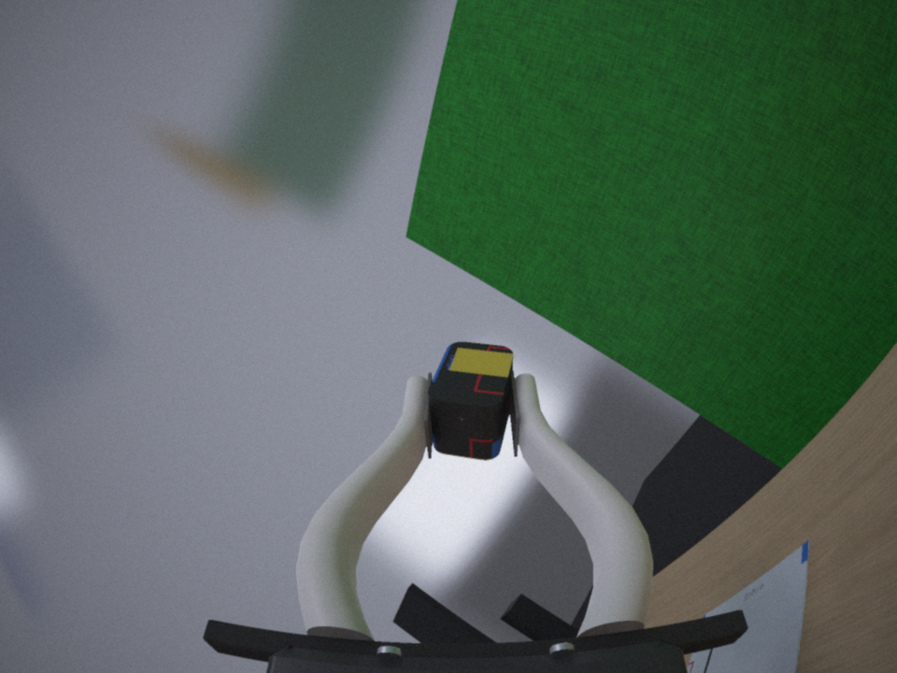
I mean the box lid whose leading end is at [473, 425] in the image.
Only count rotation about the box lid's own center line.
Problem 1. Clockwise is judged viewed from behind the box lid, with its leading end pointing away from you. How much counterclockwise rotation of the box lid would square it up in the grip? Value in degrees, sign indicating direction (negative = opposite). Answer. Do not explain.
13
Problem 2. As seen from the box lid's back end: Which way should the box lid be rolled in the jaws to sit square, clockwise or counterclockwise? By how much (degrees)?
13 degrees counterclockwise
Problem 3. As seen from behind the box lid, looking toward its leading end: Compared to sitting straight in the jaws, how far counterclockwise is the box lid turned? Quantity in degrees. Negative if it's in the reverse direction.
-13
